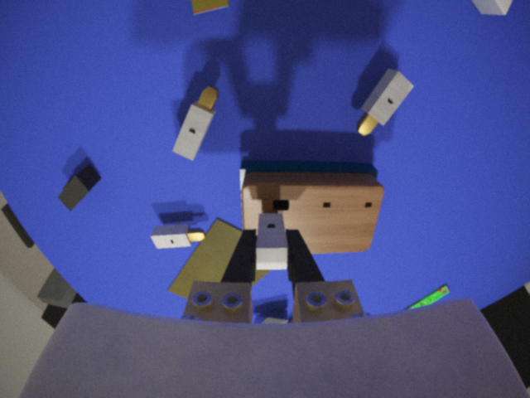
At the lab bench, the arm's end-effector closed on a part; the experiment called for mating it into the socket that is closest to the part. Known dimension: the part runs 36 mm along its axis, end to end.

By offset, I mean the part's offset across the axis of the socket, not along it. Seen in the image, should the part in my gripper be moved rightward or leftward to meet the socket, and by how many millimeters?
Rightward, 6 mm
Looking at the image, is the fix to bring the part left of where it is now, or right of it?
The fix is to bring it right.
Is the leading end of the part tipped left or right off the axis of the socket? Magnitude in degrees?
0.0°
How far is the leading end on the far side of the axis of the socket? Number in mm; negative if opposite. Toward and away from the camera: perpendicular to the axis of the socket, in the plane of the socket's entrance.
3
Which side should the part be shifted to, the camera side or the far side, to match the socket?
The camera side, 3 mm.
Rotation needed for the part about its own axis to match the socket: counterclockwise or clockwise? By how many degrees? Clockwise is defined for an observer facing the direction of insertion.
0.0°
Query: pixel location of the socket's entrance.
[281, 205]
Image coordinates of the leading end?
[270, 212]
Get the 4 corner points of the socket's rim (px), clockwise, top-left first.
[273, 199], [289, 199], [289, 210], [272, 210]
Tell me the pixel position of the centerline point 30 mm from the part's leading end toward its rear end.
[271, 248]
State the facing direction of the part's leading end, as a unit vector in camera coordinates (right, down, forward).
[0.00, -0.44, 0.90]
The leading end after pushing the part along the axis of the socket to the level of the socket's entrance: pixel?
[270, 212]
